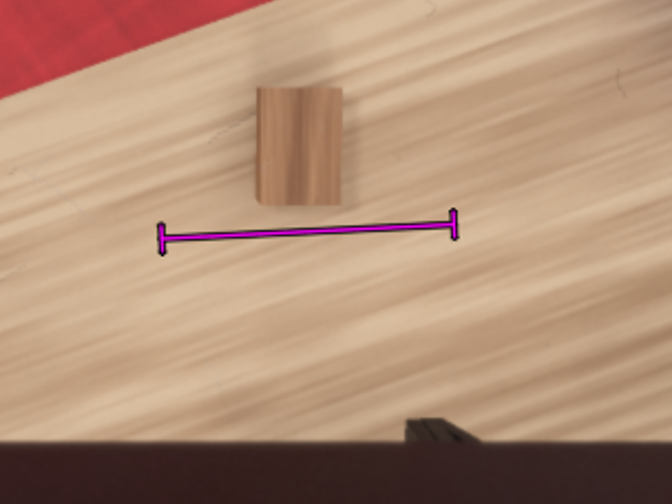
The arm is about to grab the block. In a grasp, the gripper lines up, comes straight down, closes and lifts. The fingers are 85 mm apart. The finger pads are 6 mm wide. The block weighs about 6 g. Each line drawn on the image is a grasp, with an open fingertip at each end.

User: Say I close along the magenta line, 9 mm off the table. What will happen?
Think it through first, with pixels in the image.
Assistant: Open fingertips: (161, 238) and (454, 224)
Way in: clear.
Between the pads: nothing. They close 5 mm to the side of it.
Answer: The fingers miss it, and close on air.
